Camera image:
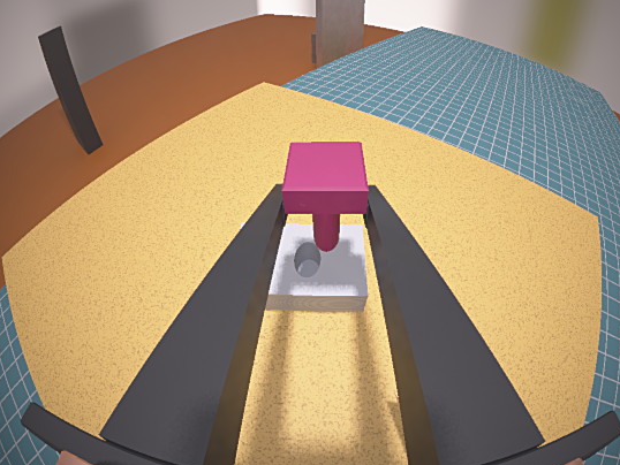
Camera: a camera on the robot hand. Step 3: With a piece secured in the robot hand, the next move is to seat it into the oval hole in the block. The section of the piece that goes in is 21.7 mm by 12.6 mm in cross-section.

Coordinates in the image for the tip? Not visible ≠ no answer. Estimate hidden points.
(326, 234)

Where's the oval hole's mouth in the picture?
(307, 259)

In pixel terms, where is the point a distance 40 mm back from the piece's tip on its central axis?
(325, 169)

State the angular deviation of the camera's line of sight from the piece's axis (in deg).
39°

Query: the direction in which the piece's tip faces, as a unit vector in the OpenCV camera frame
[0.02, 0.72, 0.69]

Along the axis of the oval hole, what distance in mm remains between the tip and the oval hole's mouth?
21.5 mm

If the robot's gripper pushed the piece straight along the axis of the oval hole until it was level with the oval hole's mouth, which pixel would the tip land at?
(326, 259)

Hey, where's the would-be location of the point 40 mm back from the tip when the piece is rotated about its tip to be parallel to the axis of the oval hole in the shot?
(327, 169)

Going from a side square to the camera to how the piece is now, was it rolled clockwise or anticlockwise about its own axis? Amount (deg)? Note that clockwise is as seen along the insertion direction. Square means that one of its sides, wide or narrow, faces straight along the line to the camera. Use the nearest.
Clockwise, 1°

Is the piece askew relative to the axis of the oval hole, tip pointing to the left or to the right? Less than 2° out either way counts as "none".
none
